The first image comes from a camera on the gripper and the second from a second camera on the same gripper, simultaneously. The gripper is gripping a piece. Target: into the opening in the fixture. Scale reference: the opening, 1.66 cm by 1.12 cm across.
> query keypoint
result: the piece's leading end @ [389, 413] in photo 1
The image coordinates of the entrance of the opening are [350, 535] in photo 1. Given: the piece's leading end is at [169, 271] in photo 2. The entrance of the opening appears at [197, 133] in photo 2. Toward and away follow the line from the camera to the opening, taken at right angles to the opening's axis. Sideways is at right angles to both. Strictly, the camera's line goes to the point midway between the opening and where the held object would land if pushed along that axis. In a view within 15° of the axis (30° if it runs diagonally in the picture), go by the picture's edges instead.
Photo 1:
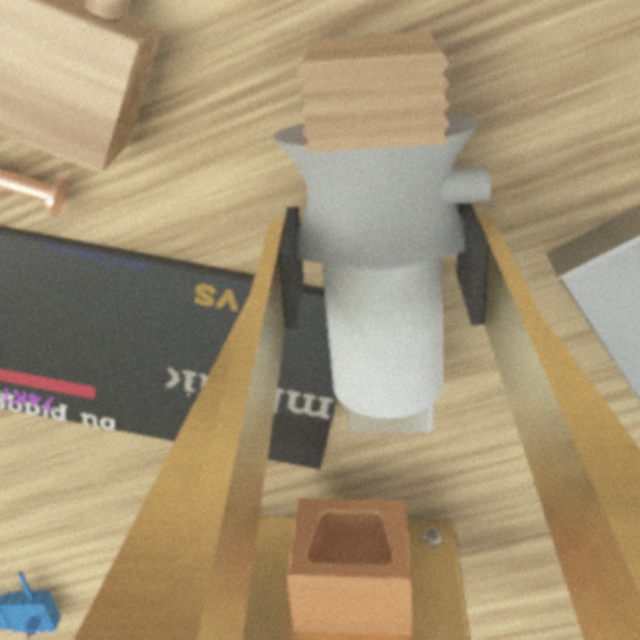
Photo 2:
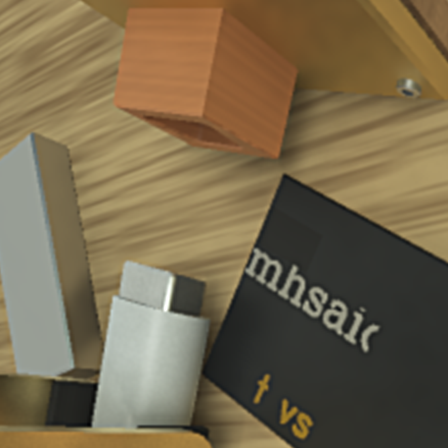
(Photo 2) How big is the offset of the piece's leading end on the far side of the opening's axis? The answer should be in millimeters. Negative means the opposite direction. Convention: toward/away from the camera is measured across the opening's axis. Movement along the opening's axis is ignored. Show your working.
Photo 2: tip at [169, 271], opening at [197, 133]
Photo 1: tip at [389, 413], opening at [350, 535]
Let g be the gap along the axis, d the offset away from photo 2's camera, and s the offset to the right in photo 2
s ≈ -0.2 mm
In photo 2 it looks 27.0 mm out along the axis: 0.98 g + 0.18 d = 27.0
In photo 1 it looks 9.2 mm across the axis (right is positive): 0.84 d - 0.54 s = 9.2
Solving: g = 25.6 mm, d = 10.8 mm
Answer: 10.8
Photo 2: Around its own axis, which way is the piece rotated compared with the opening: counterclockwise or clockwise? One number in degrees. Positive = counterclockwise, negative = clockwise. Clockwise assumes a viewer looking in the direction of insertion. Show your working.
Across its tip, its midline runs from [147, 266] to [190, 277]
Matched to the opening, that would run from [147, 266] to [189, 277]
So it's rolled about 2° counterclockwise
Answer: 2
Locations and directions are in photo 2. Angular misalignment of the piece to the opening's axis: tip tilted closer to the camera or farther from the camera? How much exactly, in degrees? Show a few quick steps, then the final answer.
If it were straight, the piece would be seen about 91° from end-on
It's seen about 90° from end-on
Its tail end leans 91 - 90 = 1° closer to the camera, so its tip points farther from the camera
Answer: 1 degree farther
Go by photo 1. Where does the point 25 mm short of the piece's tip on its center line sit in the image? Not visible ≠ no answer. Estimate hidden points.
[383, 305]
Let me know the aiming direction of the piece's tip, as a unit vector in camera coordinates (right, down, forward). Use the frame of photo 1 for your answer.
[0.08, 0.92, 0.38]
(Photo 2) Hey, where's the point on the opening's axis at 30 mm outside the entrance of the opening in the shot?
[165, 296]
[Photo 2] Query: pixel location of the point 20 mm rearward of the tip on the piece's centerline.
[152, 365]
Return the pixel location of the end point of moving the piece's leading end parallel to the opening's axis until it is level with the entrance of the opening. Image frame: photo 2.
[194, 143]
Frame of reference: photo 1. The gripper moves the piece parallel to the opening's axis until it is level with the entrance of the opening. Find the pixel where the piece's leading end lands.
[392, 508]
